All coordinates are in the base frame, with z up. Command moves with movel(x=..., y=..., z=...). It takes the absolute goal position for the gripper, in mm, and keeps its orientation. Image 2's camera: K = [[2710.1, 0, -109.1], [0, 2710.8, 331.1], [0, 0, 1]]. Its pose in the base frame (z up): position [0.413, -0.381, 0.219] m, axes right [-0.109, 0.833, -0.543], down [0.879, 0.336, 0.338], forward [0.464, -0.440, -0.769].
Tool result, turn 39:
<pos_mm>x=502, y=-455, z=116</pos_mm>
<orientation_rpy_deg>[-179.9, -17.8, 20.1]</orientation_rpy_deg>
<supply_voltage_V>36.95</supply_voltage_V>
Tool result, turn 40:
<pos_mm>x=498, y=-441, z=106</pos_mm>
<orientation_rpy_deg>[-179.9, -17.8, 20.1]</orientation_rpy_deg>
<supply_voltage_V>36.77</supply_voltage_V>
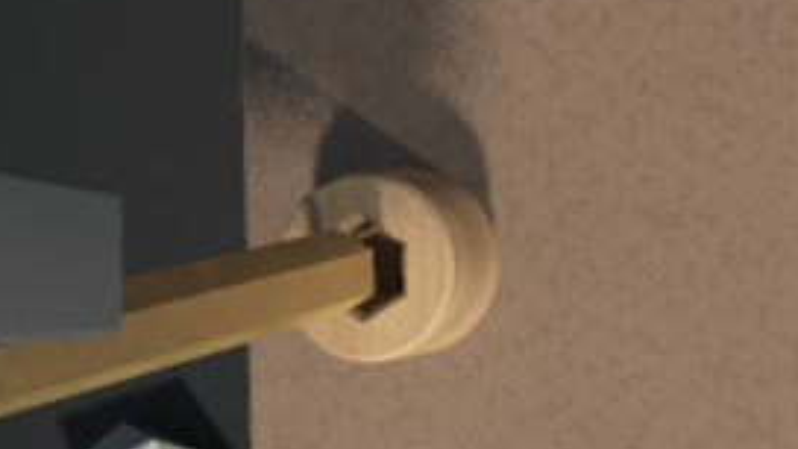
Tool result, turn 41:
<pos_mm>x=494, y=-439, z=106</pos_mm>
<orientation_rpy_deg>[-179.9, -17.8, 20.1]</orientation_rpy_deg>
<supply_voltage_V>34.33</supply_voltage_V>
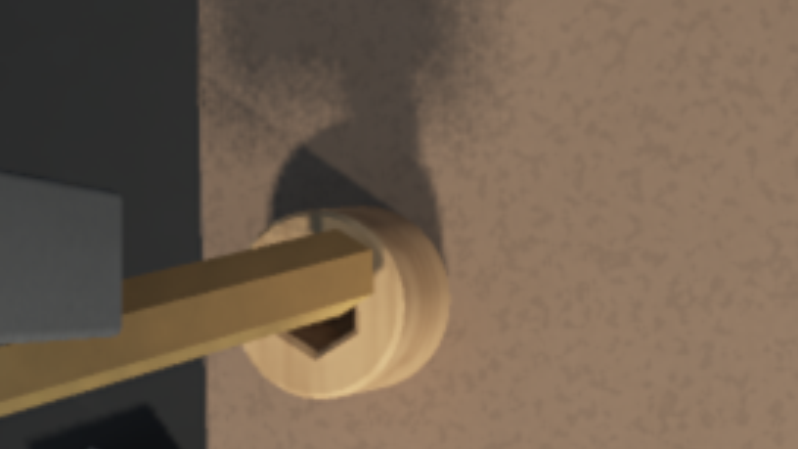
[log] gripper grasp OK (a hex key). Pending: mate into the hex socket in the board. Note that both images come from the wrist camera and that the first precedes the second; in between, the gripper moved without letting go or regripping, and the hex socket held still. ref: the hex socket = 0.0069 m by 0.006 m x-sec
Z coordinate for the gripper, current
106 mm
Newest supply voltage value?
34.33 V
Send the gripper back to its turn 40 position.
movel(x=498, y=-441, z=106)
